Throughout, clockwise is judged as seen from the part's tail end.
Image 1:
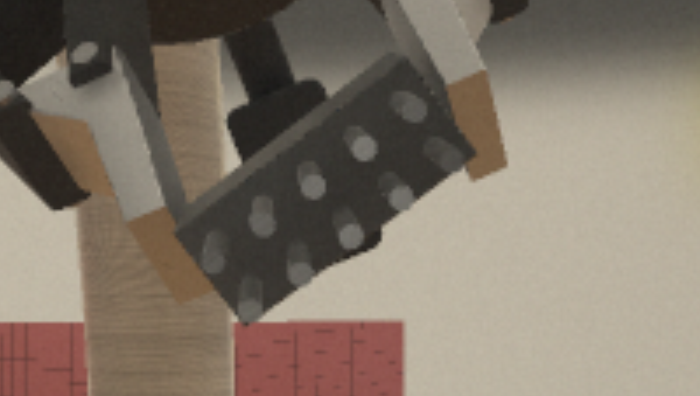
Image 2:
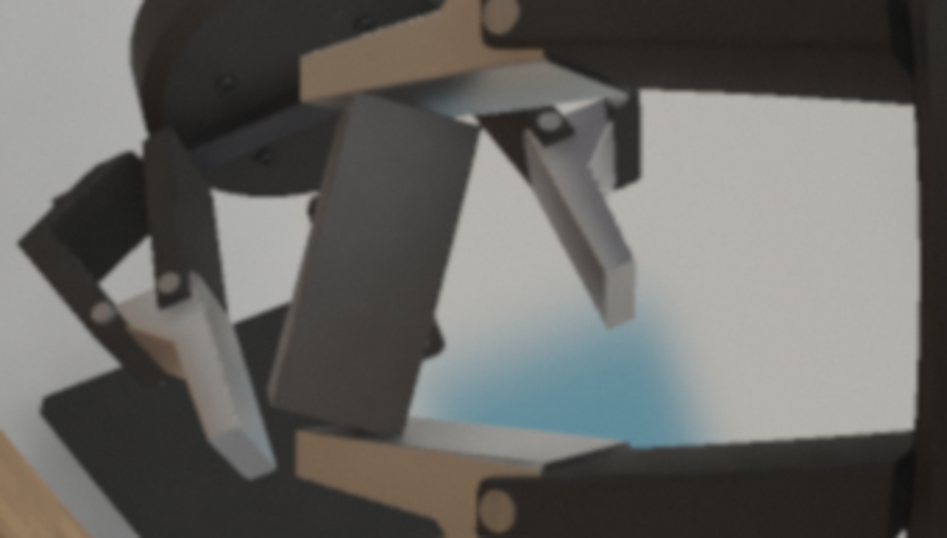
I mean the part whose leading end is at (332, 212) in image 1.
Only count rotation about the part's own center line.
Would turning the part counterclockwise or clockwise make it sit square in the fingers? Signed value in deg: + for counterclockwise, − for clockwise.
14
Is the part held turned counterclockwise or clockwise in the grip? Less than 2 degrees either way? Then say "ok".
Clockwise
